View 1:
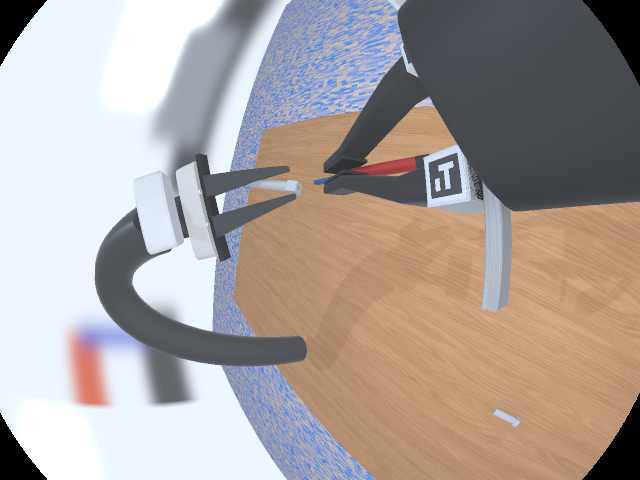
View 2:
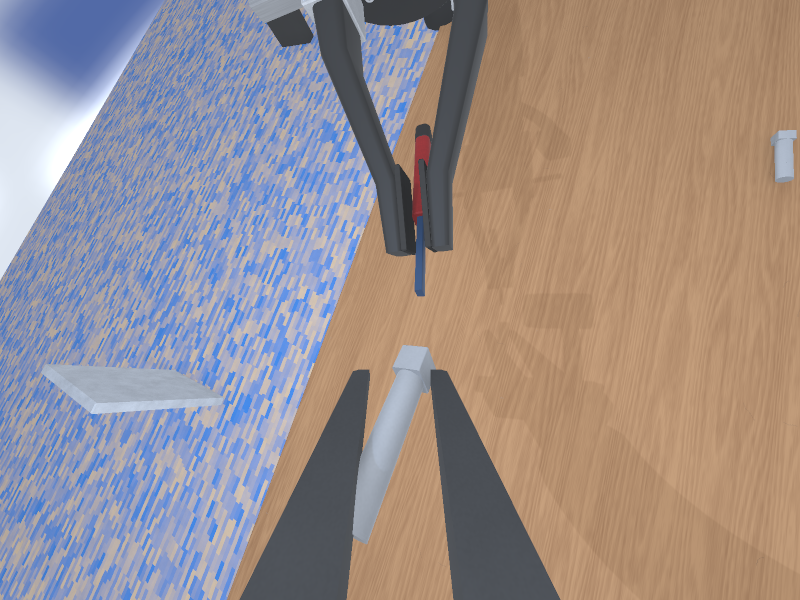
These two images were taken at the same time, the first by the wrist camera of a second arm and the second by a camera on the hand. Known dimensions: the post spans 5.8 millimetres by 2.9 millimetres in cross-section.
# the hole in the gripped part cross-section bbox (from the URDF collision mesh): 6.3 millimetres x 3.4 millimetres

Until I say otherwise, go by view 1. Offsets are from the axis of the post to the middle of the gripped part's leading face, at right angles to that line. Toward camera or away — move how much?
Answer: 3 mm toward the camera.
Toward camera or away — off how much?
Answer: 3 mm away from the camera.
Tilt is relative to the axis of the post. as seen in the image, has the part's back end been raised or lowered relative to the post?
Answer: it's been raised.
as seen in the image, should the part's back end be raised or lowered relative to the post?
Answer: it should be lowered.
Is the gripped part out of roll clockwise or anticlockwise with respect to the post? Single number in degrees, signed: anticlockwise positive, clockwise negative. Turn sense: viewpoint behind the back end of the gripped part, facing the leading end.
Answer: 7
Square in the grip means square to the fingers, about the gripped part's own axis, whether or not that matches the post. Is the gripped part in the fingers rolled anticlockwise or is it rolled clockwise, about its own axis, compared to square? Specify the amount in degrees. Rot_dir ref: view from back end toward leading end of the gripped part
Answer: Anticlockwise, 19°
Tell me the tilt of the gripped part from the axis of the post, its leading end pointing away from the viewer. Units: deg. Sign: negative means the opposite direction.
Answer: 19
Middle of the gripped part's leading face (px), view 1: [298, 188]
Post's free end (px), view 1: [315, 182]
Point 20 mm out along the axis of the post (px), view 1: [298, 187]
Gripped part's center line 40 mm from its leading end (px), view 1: [261, 183]
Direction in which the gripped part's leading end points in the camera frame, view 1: [0.93, 0.21, -0.31]
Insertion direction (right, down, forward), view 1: [0.74, 0.00, -0.68]
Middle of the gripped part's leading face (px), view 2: [419, 357]
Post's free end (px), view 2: [419, 293]
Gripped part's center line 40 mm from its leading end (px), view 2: [371, 476]
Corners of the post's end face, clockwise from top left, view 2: [414, 290], [421, 289], [425, 296], [417, 296]
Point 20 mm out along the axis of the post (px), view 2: [418, 344]
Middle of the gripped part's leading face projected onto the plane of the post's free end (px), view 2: [421, 297]
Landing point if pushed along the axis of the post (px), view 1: [318, 183]
